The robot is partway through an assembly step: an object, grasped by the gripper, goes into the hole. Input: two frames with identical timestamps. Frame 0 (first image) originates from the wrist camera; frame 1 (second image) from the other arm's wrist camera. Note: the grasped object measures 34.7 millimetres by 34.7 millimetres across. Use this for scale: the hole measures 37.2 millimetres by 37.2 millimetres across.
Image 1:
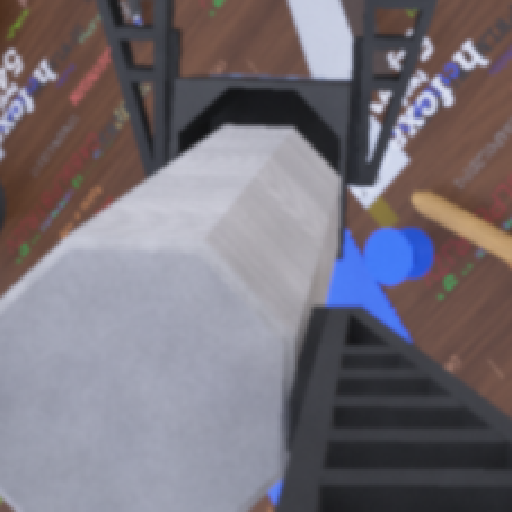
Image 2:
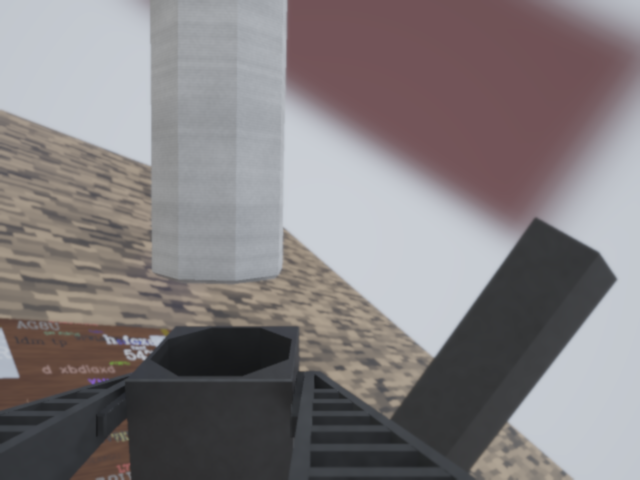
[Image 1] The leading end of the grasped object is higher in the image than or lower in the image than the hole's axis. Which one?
Lower
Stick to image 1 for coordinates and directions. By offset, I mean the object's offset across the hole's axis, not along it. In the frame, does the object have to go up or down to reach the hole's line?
It has to go up in the frame.
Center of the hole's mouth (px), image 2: [224, 348]
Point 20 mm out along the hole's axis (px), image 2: [222, 279]
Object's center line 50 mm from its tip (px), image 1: [220, 263]
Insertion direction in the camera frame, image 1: [-0.03, 0.04, 1.00]
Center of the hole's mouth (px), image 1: [258, 169]
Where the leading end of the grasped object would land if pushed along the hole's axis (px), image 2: [222, 341]
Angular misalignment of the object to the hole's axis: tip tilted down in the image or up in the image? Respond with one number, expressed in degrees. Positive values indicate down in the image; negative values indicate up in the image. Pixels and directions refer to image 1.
-3
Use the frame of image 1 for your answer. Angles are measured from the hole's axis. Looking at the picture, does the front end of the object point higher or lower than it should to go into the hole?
higher
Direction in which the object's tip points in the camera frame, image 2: [-0.03, 1.00, 0.10]
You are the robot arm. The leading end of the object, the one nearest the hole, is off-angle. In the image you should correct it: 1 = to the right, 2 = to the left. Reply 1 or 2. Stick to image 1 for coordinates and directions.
2
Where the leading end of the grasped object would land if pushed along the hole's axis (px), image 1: [265, 196]
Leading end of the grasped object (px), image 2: [220, 273]
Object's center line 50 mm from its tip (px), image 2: [221, 97]
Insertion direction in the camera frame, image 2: [0.00, 0.99, 0.15]
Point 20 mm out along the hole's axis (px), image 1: [249, 178]
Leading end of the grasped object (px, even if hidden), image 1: [257, 208]
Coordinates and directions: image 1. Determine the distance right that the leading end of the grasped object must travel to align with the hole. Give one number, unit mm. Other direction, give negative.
-1.6
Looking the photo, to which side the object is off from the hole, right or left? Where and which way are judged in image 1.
Right
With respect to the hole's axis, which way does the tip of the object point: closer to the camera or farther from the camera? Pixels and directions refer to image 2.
Closer
